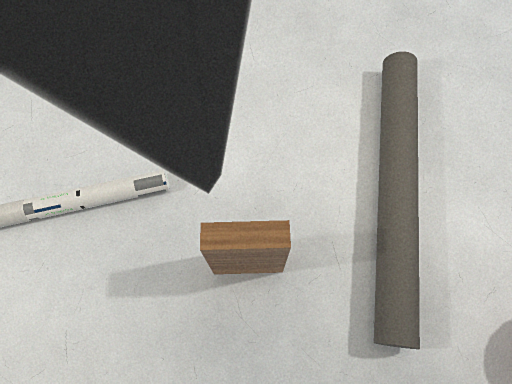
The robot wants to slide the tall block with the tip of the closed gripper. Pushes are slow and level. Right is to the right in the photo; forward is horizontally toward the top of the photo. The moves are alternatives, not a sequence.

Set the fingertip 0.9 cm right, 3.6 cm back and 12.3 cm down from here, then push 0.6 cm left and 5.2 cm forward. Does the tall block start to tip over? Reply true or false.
true

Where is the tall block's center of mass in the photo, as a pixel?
(246, 250)

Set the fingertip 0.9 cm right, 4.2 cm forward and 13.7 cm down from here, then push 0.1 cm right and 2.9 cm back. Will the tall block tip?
Yes.
